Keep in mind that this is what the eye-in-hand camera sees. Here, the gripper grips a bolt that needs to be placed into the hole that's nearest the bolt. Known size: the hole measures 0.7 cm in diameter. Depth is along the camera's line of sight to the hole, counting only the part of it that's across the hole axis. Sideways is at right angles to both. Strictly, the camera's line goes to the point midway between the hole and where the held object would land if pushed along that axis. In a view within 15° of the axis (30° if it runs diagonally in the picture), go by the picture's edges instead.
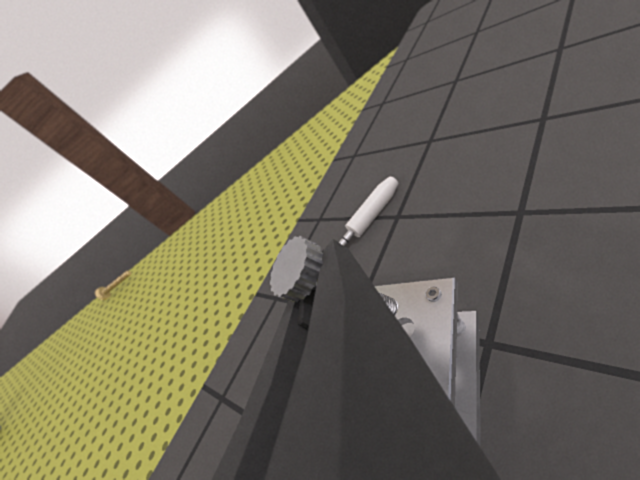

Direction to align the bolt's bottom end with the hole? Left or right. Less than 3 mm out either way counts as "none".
none

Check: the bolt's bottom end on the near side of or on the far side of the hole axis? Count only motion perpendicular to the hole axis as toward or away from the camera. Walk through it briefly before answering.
Bottom at (390, 308), hole at (402, 328)
Gap along the axis ≈ 8.7 mm
Pushed straight in, it lands at (403, 323)
Its miss has a component of 3.0 px to the far side
Scale that way ≈ 3.01 px/mm
Offset = 3.0 / 3.01 = 1.0 mm
Answer: Far side

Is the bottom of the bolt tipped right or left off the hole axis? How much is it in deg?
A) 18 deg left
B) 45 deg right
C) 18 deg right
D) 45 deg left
C

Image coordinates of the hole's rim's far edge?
(395, 321)

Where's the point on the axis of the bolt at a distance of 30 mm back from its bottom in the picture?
(301, 271)

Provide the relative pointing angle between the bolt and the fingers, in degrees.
72 deg

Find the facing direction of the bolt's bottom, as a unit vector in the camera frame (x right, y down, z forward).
[0.78, 0.38, 0.50]

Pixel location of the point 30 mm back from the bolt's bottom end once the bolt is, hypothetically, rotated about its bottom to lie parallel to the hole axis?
(330, 244)
